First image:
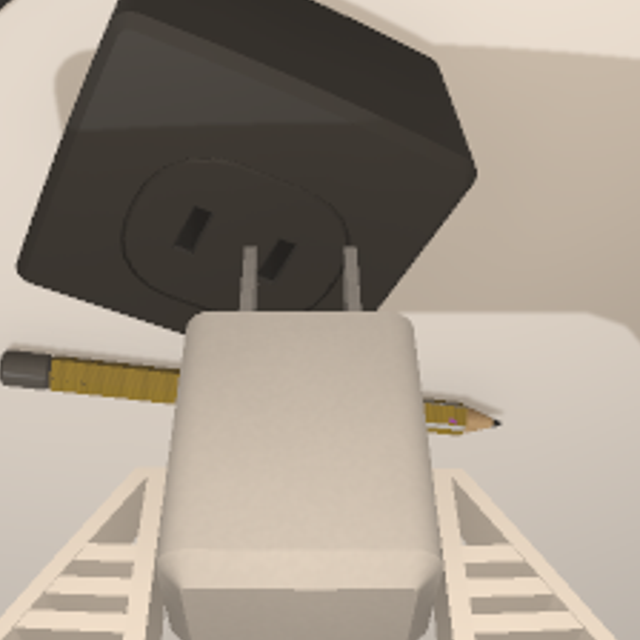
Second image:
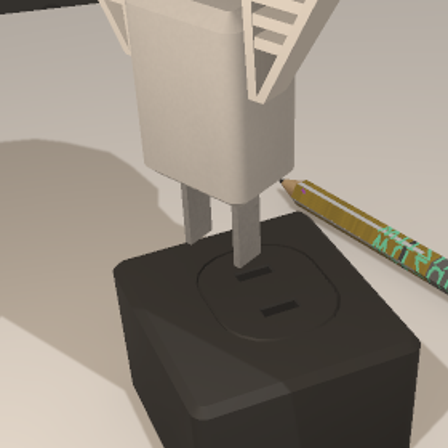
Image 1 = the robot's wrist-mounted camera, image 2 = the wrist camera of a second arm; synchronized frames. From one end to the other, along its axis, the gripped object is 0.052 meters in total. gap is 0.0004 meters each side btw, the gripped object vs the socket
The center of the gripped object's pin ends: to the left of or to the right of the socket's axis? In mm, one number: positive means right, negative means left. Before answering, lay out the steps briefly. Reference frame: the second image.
Tip at (223, 248), socket at (266, 289)
Gap along the axis ≈ 7.7 mm
Pushed straight in, it lands at (225, 280)
Its miss has a component of 41.0 px left
Scale that way ≈ 4.95 px/mm
Offset = 41.0 / 4.95 = 8.3 mm
Answer: -8.3
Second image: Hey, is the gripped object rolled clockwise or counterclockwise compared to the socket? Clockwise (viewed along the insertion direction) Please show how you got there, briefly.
Across its tip, its midline runs from (196, 236) to (250, 262)
Matched to the socket, that would run from (209, 230) to (236, 268)
So it's rolled about 27° counterclockwise
Answer: counterclockwise
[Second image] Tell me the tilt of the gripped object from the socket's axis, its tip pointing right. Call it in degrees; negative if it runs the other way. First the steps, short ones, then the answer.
Tip at (223, 248)
30 mm back along its center line: (215, 109)
If it were straight, that would be at (212, 107)
The difference has a component of 2.8 px right
At about 5.68 px/mm, that's 2.8 / 5.68 = 0.5 mm
Its tail end leans asin(0.5 / 30) = 1° that way, so its tip points left
Answer: -1
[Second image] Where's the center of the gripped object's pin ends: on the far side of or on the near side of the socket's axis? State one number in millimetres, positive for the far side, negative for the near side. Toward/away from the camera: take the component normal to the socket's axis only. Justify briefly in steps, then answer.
The second image: tip at (223, 248), socket at (266, 289)
The first image: tip at (300, 264), socket at (235, 246)
Let g be the gap along the axis, d the offset away from the second image's camera, and s the offset to the right in the second image
s ≈ -8.3 mm
In the second image it looks 8.3 mm out along the axis: 0.8 g + 0.6 d + 0.02 s = 8.3
In the first image it looks 8.5 mm across the axis (right is positive): 0.73 d - 0.69 s = 8.5
Solving: g = 7.7 mm, d = 3.8 mm
Answer: 3.8
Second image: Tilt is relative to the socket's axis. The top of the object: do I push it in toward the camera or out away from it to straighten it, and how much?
Out away from the camera, 2 degrees
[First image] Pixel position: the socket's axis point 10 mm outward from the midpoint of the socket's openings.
(233, 293)
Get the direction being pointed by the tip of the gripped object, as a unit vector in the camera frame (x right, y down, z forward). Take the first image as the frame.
[-0.01, -0.73, 0.68]
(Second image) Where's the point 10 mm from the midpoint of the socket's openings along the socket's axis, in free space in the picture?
(265, 247)
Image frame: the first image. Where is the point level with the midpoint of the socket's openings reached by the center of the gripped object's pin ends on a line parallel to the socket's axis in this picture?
(298, 230)
